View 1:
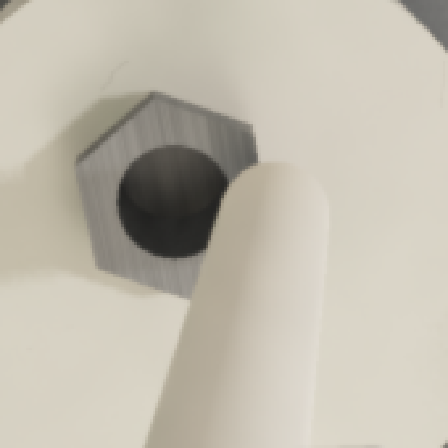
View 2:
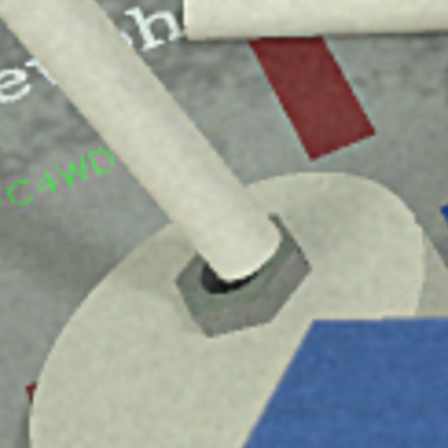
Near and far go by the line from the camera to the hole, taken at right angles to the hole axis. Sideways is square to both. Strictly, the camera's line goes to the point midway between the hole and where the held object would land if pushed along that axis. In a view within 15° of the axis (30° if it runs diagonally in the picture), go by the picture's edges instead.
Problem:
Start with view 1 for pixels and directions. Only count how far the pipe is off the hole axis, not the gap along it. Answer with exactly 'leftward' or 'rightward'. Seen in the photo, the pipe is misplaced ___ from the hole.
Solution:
rightward
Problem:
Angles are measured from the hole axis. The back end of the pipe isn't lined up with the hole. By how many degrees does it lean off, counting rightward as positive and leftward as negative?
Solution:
-6°
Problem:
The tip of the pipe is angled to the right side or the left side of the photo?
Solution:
It is angled to the right side.
